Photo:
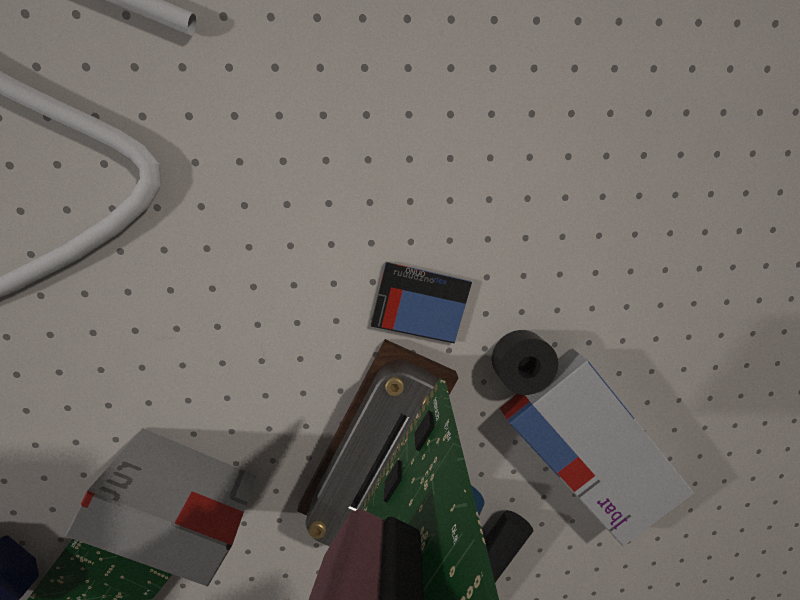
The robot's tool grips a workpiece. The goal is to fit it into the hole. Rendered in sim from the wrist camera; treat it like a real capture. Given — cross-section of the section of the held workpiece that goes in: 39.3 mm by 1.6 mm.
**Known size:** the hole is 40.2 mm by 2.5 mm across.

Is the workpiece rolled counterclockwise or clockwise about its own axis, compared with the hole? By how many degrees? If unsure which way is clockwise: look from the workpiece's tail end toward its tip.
clockwise, 2°
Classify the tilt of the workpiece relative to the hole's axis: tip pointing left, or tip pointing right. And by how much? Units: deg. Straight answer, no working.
0°
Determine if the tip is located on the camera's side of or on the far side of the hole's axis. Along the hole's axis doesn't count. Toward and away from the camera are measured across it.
camera's side
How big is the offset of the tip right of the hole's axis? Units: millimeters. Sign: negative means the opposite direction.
7.0
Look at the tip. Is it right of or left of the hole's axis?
right
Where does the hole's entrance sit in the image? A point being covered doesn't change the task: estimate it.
[378, 463]
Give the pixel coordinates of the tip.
[403, 443]
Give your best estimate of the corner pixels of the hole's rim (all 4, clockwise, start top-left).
[401, 414], [407, 417], [356, 510], [349, 507]
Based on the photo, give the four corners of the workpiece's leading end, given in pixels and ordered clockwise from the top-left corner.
[439, 377], [445, 380], [369, 504], [363, 501]
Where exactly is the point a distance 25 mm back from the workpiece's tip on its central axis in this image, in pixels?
[403, 508]
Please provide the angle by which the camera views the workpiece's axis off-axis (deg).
30°
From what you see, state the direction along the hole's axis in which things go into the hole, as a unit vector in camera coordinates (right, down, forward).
[0.00, -0.21, 0.98]
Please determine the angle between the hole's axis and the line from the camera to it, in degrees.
32°
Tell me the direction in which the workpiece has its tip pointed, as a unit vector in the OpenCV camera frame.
[0.00, -0.21, 0.98]
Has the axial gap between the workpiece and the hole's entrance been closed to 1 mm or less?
no
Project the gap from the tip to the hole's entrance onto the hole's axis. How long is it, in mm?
37.3 mm
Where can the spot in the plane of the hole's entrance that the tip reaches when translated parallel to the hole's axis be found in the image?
[403, 385]
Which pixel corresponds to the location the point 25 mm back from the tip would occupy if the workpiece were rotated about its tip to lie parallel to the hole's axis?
[403, 508]
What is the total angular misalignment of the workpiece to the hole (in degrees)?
0°
